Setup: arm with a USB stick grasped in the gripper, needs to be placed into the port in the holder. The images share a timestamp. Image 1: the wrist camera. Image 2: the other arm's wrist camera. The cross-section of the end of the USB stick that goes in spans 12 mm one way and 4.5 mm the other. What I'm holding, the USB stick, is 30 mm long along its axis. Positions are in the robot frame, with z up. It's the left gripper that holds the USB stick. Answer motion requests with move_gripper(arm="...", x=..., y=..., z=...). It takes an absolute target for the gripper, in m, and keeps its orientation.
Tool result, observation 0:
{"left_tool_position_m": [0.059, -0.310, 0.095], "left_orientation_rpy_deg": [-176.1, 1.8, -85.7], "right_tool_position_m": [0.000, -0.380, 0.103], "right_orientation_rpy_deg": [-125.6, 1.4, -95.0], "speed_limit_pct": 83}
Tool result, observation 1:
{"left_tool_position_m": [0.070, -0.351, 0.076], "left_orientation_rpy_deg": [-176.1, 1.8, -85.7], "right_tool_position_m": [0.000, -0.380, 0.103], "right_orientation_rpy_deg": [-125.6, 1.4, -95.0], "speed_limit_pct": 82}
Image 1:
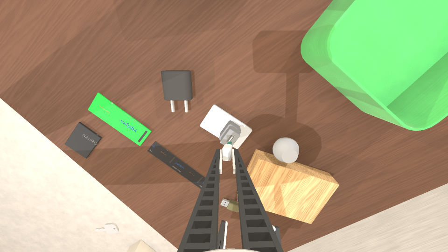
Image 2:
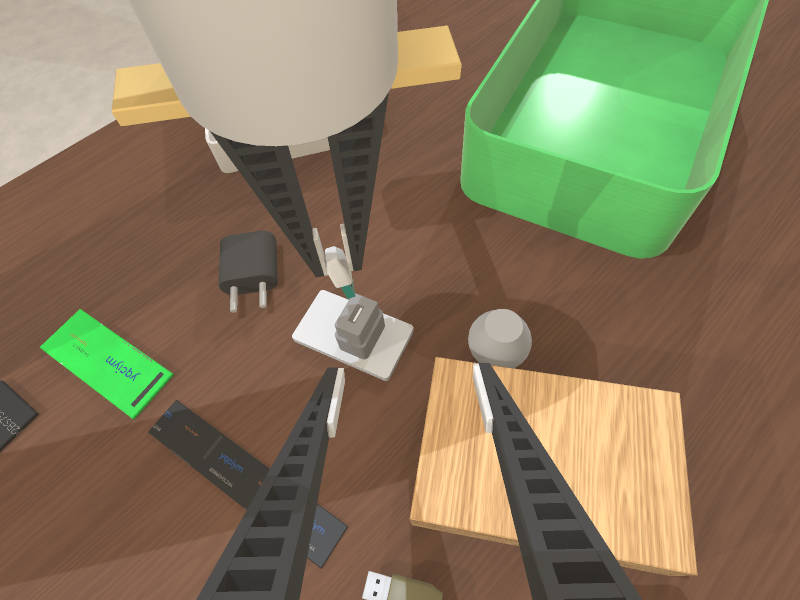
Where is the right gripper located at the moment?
[0.000, -0.380, 0.103]
